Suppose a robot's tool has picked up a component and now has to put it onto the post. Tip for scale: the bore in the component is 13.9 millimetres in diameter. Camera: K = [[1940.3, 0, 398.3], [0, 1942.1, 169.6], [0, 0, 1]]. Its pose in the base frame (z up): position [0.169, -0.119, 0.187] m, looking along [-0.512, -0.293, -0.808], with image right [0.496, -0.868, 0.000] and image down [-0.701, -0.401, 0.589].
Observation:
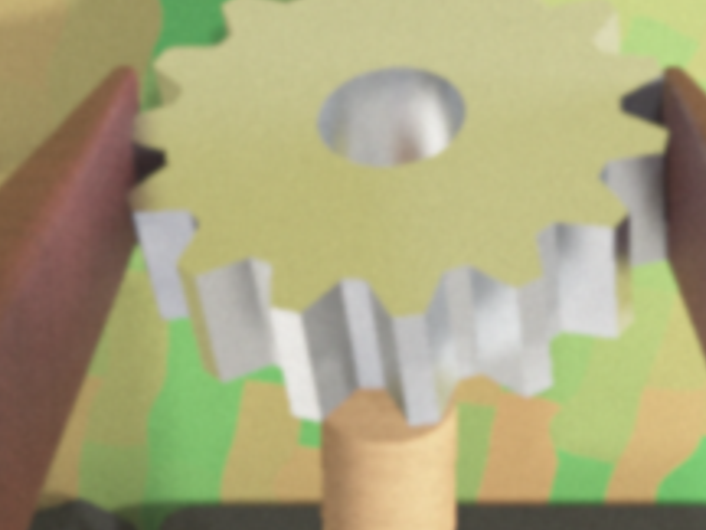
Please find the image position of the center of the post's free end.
[387, 395]
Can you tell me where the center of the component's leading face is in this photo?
[406, 222]
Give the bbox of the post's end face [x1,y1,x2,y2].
[319, 350, 456, 443]
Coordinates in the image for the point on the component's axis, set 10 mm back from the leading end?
[396, 147]
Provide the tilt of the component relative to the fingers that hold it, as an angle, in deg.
65°
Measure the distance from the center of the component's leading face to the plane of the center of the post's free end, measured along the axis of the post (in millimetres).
15.9 mm
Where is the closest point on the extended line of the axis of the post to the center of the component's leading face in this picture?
[387, 271]
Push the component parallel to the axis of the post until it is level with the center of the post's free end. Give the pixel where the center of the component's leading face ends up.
[406, 345]
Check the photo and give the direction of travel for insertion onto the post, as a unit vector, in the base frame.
[-0.87, -0.50, 0.00]
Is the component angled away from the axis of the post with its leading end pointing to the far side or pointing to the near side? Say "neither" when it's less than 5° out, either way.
Far side
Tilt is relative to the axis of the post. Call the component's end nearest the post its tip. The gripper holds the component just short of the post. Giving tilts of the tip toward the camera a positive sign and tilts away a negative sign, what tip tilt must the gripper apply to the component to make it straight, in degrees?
+7°
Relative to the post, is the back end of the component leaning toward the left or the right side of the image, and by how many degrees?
Toward the left side, 6 degrees
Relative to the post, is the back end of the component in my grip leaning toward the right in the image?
No
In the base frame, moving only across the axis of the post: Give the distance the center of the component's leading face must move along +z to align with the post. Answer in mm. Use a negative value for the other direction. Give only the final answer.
7.6
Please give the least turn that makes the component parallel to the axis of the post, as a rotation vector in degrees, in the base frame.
[-3, 6, -6]
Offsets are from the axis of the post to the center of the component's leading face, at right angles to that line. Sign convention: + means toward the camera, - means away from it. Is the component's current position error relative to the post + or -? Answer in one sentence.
The error is -.
